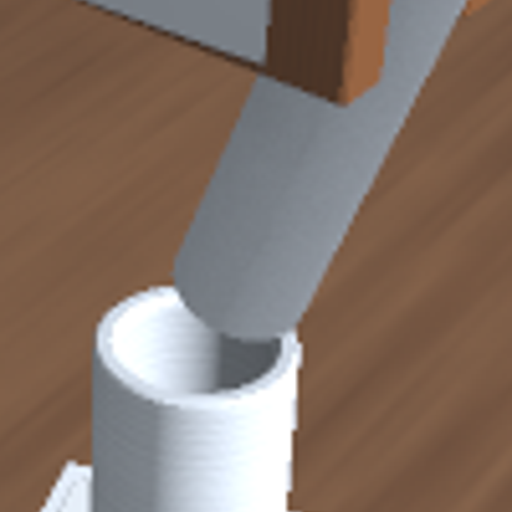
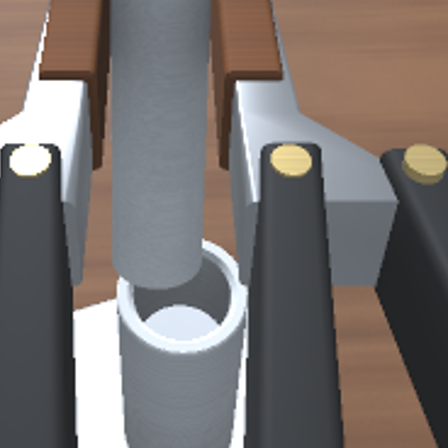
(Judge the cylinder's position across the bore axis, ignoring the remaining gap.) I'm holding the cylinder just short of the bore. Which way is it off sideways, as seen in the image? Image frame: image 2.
Left.

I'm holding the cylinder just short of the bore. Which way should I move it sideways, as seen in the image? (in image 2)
Right.

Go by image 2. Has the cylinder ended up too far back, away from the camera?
Yes

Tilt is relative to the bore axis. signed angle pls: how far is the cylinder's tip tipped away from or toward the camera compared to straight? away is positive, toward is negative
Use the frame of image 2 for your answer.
-19°
